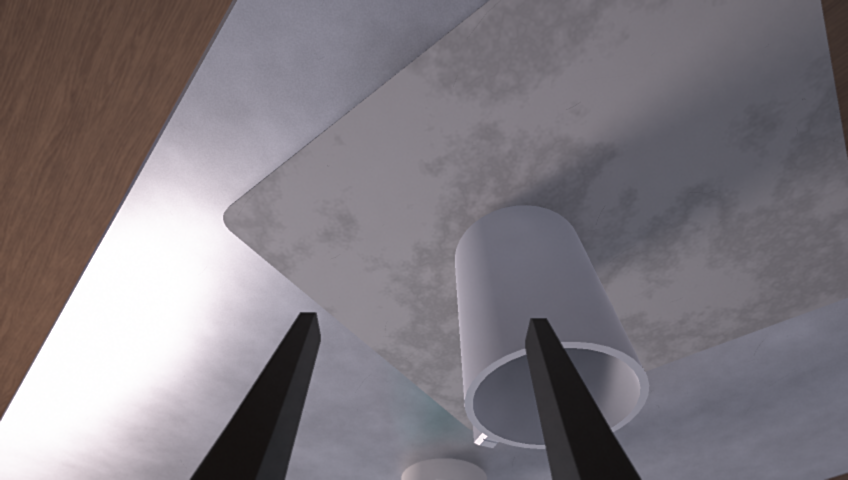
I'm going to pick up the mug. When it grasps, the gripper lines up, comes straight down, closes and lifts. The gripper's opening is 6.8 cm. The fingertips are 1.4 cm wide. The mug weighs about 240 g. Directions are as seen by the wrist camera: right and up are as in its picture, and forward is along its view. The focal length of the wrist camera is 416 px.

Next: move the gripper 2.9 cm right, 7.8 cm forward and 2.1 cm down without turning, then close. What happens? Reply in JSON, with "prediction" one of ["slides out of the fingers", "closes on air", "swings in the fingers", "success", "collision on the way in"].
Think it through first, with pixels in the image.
Open fingertips: [414, 333] and [546, 337]
Their height above the table: 6.1 cm
Way in: clear.
The fingers overlap it by 3.9 cm from their tips.
Width at the pads: 0.5 cm
Once gripped, the pads press on it head-on.
Weight: about 240 g
Center of mass: [524, 315], 3.4 cm horizontally from the middle of where it's gripped
The pads can hold that.
Answer: {"prediction": "success"}

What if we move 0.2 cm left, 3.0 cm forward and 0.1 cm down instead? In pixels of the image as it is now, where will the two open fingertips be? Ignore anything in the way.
[333, 311] and [504, 315]

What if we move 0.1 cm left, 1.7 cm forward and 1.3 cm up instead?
[329, 279] and [514, 284]

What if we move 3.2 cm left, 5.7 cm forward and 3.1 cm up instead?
[280, 233] and [426, 237]

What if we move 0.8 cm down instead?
[318, 349] and [527, 355]
